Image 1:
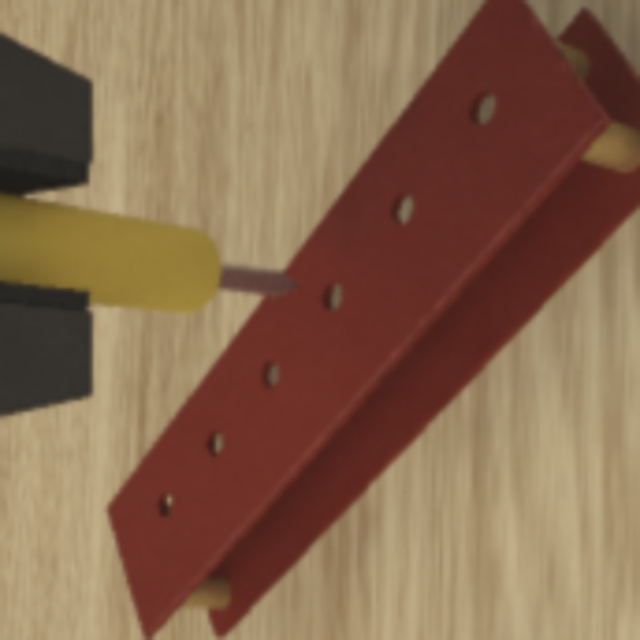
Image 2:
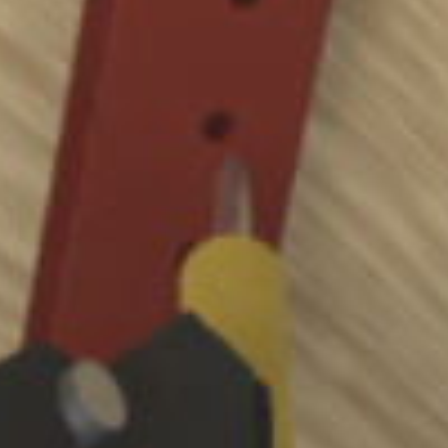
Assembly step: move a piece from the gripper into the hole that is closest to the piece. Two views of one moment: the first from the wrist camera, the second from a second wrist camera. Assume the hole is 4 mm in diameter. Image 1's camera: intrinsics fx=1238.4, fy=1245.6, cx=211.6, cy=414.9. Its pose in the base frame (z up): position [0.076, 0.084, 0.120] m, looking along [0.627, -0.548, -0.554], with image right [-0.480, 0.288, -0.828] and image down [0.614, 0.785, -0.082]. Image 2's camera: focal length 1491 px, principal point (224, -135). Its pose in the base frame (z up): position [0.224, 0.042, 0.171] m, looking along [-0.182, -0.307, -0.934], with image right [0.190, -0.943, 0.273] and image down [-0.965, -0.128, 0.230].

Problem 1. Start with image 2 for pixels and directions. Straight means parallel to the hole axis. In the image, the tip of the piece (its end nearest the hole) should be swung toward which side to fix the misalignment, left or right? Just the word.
left
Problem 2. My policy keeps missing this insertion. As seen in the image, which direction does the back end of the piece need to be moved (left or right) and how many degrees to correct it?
Right, 16 degrees
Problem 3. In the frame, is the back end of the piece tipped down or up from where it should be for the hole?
down
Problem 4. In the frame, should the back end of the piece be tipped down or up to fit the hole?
up
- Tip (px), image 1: (298, 286)
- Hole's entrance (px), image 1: (331, 296)
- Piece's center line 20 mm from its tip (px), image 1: (200, 272)
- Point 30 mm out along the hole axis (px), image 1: (139, 262)
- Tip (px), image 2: (231, 154)
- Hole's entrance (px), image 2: (219, 126)
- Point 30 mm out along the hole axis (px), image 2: (302, 248)
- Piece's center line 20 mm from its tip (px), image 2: (232, 263)
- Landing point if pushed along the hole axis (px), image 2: (217, 132)
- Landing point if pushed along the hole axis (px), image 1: (334, 292)
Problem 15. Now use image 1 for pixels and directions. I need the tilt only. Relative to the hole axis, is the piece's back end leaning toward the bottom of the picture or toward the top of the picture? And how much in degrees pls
1° down
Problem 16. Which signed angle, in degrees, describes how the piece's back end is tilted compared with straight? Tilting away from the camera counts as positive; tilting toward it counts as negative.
-17°
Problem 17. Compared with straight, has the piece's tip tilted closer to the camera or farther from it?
Farther from the camera.
